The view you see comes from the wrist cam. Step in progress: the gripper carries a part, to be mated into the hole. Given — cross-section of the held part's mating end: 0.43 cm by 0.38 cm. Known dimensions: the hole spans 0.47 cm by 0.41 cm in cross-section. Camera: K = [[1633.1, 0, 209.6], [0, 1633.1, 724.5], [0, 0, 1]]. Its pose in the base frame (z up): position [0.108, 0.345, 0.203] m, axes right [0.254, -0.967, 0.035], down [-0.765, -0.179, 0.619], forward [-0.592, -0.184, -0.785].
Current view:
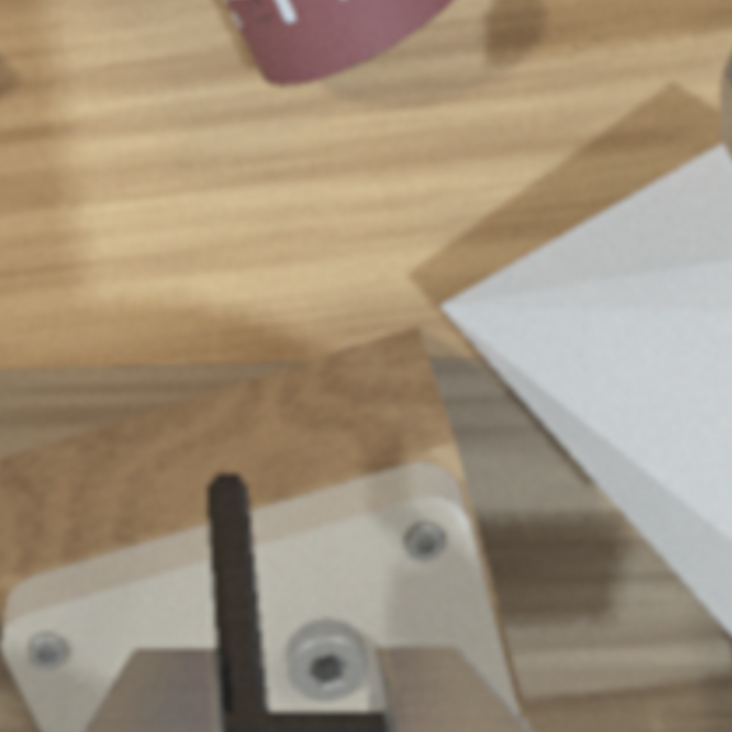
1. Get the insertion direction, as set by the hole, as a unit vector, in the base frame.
[0.00, 0.00, -1.00]

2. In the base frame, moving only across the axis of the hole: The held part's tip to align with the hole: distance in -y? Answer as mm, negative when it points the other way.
+21.8

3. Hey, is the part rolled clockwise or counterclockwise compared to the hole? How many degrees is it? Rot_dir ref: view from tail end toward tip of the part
Hard to tell from this view: probably between 39 degrees clockwise and 10 degrees clockwise. I'd look again from closer, or from another side.

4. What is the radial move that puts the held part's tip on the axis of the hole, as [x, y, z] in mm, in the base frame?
[-30.8, -21.8, 0.0]

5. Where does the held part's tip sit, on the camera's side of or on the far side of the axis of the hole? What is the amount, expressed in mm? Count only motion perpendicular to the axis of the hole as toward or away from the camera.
Camera's side, 36.7 mm

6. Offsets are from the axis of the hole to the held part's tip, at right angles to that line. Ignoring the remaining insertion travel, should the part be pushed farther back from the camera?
Yes.

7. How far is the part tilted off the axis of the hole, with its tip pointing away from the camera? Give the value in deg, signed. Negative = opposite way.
-9

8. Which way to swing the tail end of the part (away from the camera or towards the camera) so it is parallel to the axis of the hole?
Towards

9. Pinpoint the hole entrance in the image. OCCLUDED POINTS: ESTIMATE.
(328, 671)

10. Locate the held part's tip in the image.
(227, 486)

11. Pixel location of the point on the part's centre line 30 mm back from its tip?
(243, 703)

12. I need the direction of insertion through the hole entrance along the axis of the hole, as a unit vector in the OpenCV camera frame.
[-0.03, -0.62, 0.78]

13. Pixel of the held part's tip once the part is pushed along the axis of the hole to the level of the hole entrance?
(220, 411)

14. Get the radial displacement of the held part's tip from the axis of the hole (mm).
37.7 mm
